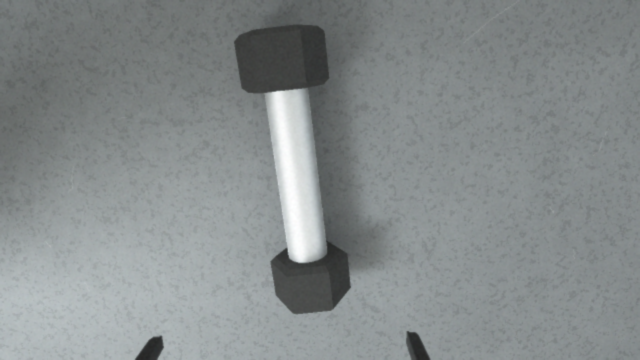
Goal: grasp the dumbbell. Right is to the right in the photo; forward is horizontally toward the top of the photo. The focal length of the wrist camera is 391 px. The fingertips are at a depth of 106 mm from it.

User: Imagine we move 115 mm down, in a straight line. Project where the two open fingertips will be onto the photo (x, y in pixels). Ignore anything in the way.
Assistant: (241, 200) and (360, 198)

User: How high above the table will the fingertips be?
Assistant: 36 mm

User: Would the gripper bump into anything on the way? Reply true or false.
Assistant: false

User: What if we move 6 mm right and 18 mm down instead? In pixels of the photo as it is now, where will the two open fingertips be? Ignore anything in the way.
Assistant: (204, 302) and (413, 298)

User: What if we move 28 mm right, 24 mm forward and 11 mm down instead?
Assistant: (266, 242) and (500, 238)

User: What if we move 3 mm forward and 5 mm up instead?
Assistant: (154, 343) and (411, 339)

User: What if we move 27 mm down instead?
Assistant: (192, 287) and (387, 283)

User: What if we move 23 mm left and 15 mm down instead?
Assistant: (105, 308) and (319, 304)

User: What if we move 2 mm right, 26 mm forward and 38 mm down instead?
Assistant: (202, 202) and (393, 199)
